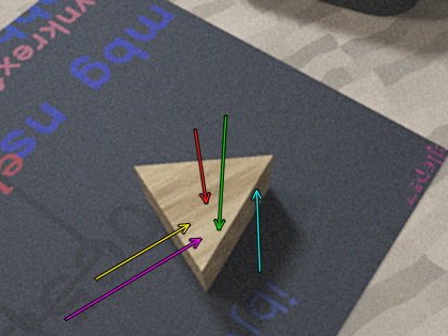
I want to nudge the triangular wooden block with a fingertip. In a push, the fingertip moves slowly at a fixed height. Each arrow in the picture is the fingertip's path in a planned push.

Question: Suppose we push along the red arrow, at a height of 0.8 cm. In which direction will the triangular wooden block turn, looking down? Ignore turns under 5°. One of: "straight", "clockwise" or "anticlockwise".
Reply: straight
